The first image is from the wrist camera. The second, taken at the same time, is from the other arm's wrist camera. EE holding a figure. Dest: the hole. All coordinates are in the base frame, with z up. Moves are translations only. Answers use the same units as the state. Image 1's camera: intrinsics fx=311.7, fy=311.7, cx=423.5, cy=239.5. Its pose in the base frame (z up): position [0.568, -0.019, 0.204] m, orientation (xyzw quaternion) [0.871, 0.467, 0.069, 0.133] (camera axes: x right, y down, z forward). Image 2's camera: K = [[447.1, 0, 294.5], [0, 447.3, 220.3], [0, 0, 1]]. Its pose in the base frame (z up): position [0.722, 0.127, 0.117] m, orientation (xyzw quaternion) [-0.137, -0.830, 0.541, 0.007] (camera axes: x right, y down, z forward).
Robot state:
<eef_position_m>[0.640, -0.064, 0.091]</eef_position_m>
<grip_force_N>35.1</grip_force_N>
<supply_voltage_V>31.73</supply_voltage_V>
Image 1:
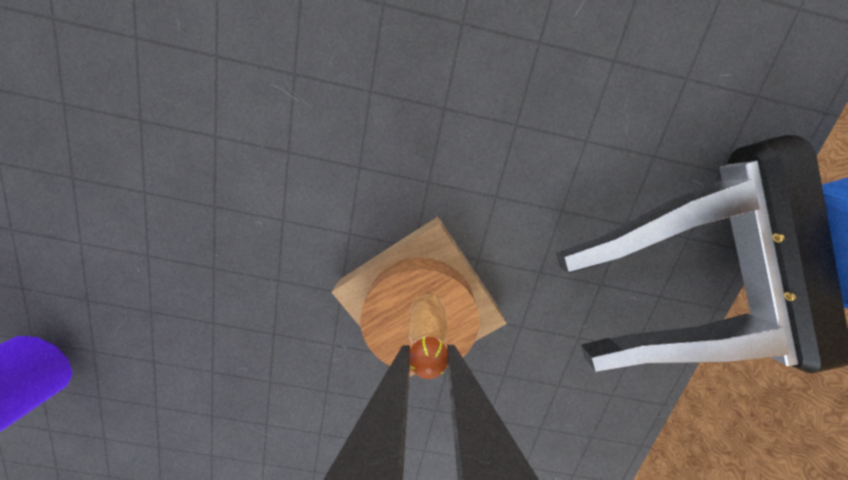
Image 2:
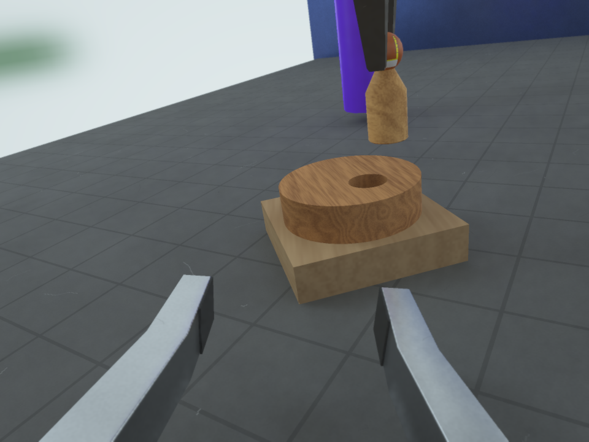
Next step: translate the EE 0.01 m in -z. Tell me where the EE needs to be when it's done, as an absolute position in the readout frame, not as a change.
[0.640, -0.064, 0.081]
